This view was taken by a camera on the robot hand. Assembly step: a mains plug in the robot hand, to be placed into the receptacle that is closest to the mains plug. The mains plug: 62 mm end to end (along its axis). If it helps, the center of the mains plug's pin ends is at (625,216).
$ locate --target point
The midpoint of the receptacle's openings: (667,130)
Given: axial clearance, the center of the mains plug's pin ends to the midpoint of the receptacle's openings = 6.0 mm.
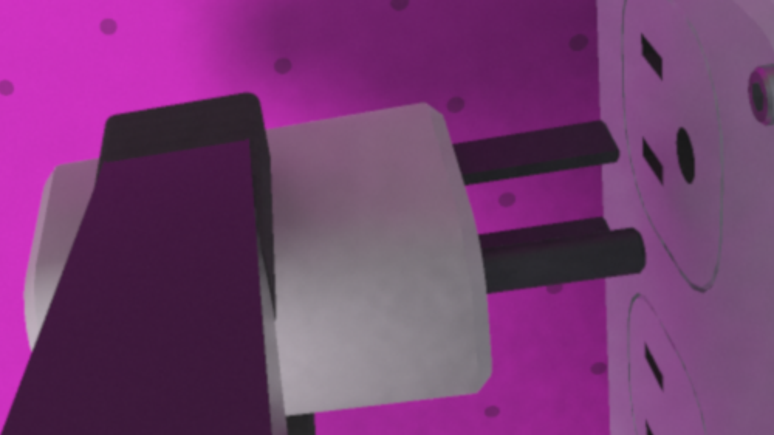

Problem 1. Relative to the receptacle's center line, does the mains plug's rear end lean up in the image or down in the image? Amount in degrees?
Up, 0.8°
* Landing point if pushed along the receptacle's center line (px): (686,206)
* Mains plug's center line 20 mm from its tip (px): (429,245)
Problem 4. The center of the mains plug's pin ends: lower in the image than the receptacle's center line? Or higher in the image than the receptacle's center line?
Lower
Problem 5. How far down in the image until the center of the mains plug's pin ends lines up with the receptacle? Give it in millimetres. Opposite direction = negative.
-8.2
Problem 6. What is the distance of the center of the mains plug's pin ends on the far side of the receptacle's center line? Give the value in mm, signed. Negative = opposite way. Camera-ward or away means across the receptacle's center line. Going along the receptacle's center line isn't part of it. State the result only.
-2.6
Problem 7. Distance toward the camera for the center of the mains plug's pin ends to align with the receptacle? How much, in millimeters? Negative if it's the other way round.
-2.6
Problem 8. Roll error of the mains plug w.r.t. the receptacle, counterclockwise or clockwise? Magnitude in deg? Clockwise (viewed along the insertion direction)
Clockwise, 4.5°
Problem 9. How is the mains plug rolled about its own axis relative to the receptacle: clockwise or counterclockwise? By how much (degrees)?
Clockwise, 4.5°
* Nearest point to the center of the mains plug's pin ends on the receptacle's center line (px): (607,140)
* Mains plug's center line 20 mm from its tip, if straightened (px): (429,247)
